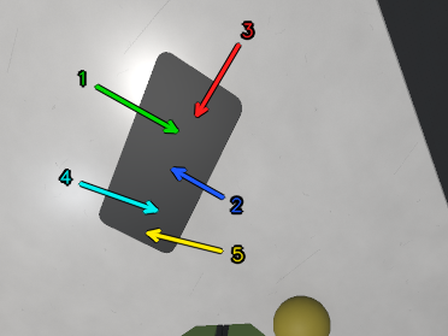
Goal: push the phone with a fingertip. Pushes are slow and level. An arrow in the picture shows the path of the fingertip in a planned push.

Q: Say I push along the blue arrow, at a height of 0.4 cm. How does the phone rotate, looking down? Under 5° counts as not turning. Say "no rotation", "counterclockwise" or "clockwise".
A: no rotation

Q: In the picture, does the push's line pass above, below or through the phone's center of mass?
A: Through it

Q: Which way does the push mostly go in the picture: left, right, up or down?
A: left

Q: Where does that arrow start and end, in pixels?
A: From [222, 197] to [173, 169]
